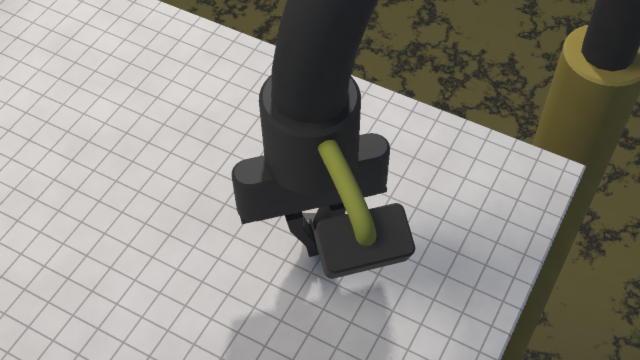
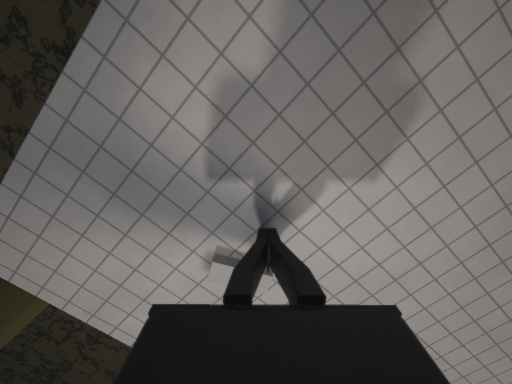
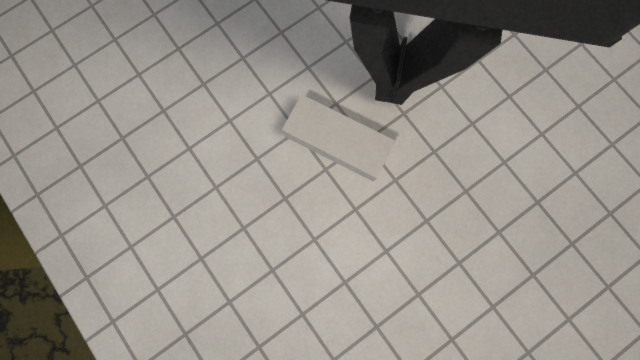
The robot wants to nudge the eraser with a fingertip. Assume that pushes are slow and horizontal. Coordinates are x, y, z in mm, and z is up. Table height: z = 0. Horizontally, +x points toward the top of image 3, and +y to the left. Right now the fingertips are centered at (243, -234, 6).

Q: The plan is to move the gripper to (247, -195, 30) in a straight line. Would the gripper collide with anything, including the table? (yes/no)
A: no
